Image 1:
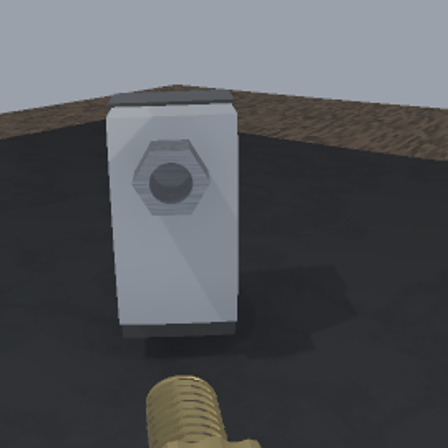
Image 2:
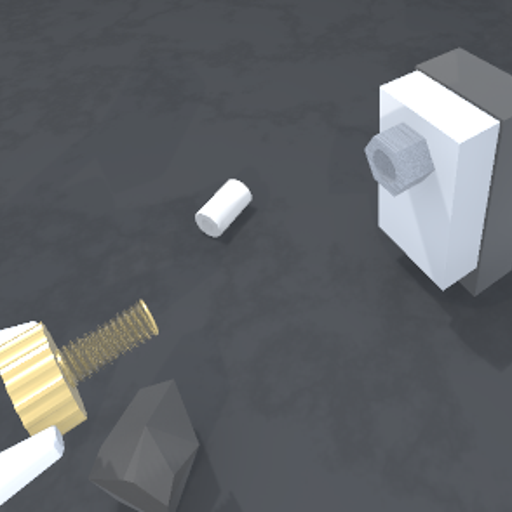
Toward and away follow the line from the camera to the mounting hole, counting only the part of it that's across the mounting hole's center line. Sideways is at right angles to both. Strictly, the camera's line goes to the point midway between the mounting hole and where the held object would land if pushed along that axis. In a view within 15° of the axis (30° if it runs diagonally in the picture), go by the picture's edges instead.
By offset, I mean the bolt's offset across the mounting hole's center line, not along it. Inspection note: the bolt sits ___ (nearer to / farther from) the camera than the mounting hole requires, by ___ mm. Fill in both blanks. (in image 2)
Farther from, 7.1 mm
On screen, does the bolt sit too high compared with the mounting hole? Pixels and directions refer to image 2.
No
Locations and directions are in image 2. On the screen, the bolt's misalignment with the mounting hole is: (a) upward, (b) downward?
(b) downward
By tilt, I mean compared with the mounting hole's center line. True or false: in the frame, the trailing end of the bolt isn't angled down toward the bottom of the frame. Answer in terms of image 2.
False
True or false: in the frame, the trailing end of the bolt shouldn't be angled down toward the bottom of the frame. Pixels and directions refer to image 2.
True
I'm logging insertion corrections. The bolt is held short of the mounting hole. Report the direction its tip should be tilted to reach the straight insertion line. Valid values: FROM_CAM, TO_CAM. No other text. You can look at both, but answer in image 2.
TO_CAM
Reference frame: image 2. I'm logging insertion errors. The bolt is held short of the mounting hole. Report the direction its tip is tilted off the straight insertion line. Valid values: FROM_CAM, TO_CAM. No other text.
FROM_CAM
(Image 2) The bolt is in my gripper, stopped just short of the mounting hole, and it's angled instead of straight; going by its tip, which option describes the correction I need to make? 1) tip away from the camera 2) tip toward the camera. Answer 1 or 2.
2
